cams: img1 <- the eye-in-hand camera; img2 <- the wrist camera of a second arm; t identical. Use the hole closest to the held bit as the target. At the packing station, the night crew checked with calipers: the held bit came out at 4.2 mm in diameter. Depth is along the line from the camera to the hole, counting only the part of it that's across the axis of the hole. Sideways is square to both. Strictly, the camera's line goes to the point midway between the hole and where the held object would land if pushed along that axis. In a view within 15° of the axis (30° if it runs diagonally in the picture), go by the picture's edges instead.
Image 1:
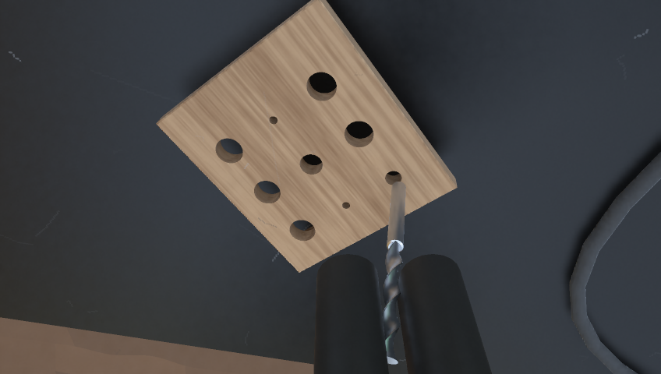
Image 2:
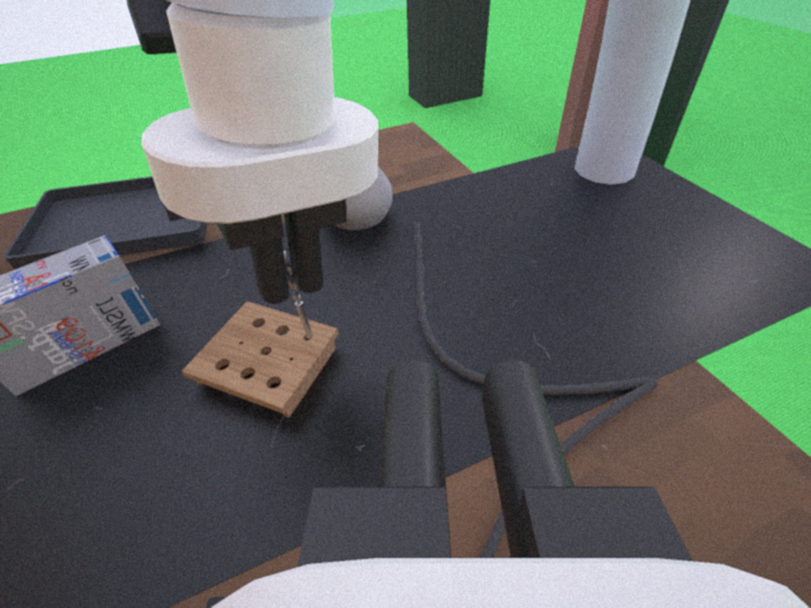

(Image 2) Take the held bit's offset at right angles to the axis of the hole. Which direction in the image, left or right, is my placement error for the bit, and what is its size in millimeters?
Right, 1.9 mm

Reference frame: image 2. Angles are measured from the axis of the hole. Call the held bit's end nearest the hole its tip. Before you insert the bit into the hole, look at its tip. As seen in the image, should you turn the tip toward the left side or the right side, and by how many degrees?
The left side, 2.5 degrees

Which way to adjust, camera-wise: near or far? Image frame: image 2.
Far.
